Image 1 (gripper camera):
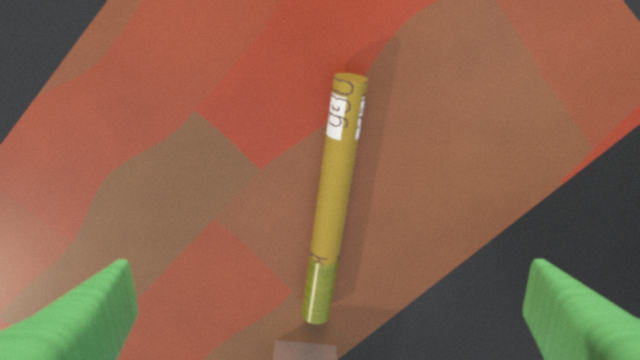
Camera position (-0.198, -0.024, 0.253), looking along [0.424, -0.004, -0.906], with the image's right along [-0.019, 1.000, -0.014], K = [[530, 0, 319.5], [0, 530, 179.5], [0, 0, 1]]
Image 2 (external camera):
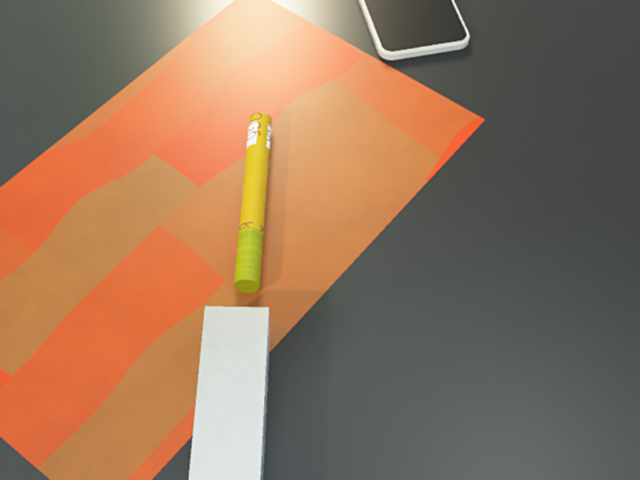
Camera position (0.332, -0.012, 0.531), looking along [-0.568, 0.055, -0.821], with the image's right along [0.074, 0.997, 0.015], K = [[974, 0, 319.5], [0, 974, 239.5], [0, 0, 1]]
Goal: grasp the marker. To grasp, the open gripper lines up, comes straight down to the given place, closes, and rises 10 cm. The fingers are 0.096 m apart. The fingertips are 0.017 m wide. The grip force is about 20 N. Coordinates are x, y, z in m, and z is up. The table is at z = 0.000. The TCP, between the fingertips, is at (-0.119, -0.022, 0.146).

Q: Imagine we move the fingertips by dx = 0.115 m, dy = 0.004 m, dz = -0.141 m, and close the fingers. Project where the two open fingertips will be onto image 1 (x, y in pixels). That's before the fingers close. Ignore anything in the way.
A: (247, 302) and (414, 302)

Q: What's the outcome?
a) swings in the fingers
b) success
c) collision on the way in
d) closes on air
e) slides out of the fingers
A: b
